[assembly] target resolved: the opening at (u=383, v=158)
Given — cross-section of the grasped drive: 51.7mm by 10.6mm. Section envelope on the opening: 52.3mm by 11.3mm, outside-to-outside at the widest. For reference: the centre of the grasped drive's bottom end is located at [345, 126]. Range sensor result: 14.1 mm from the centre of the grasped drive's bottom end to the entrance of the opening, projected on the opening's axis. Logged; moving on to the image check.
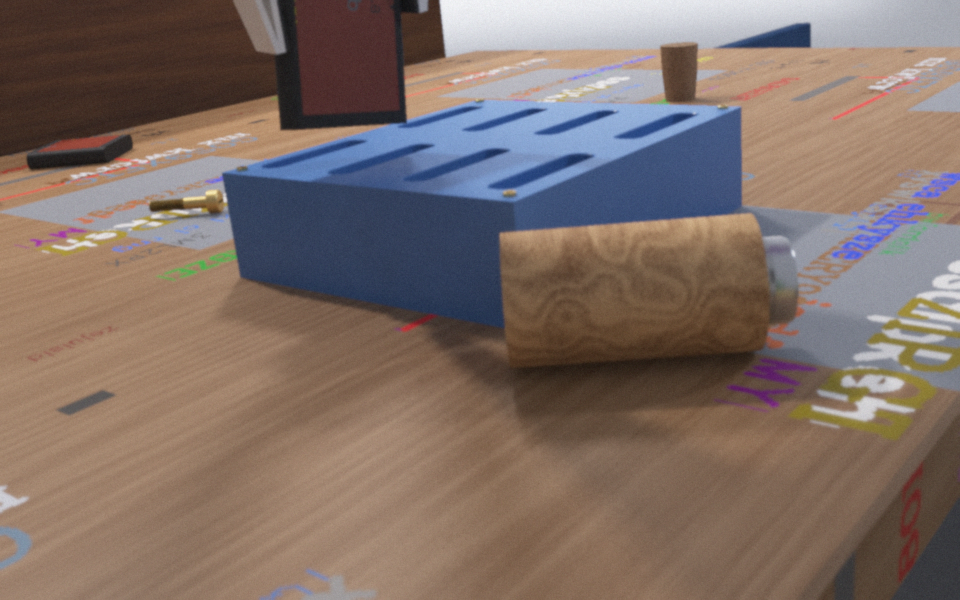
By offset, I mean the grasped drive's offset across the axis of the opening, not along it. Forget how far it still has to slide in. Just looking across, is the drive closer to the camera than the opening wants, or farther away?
closer
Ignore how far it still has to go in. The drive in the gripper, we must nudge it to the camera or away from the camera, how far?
Away from the camera, 5.4 mm.
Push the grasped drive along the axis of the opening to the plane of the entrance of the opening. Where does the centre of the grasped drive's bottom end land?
[351, 164]
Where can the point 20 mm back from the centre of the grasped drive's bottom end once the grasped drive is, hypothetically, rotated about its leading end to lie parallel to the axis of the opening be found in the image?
[338, 71]
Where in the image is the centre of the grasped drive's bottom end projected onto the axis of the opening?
[378, 120]
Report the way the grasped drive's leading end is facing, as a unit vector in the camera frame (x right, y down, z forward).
[0.04, 0.98, 0.19]
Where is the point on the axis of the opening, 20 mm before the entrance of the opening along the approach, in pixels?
[376, 104]
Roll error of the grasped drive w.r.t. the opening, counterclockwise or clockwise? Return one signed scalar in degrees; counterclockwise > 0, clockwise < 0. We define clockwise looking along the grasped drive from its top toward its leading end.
-11
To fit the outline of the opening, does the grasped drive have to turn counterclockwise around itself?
yes
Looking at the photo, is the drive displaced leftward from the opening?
Yes
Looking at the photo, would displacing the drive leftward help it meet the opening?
No
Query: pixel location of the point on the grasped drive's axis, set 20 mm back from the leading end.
[342, 70]
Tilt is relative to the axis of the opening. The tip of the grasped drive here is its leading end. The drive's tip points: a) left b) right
a
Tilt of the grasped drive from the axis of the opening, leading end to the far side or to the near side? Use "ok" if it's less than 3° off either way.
near side
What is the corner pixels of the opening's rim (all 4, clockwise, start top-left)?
[322, 172], [417, 143], [439, 144], [344, 174]
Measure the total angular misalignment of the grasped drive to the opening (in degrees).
9
